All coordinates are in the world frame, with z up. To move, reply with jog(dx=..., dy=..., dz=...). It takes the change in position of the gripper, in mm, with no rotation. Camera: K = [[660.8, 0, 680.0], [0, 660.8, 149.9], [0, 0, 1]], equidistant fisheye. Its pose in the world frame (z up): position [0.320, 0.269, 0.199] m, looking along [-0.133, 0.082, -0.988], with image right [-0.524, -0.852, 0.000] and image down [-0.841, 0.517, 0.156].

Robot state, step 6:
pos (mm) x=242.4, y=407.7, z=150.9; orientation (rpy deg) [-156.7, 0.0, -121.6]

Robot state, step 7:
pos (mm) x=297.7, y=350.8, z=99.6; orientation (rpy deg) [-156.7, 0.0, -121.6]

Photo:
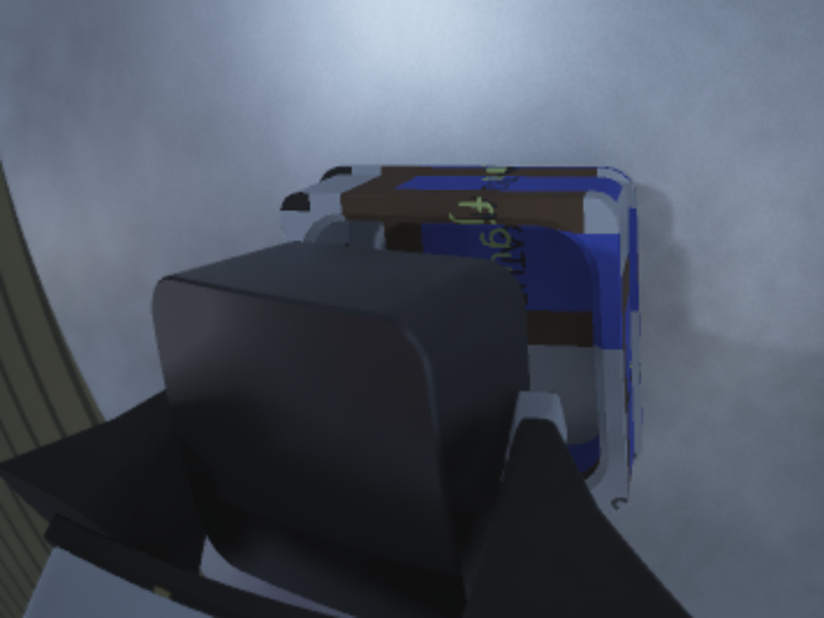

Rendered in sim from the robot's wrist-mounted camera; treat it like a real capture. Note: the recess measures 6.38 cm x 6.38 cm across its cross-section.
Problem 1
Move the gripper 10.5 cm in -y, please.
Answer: jog(dx=0.0, dy=-105.0, dz=0.0)
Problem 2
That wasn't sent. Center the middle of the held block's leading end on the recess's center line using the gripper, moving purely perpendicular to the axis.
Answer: jog(dx=-4.4, dy=-4.3, dz=0.0)
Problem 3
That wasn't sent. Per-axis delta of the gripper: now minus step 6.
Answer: x=55.3, y=-56.9, z=-51.3
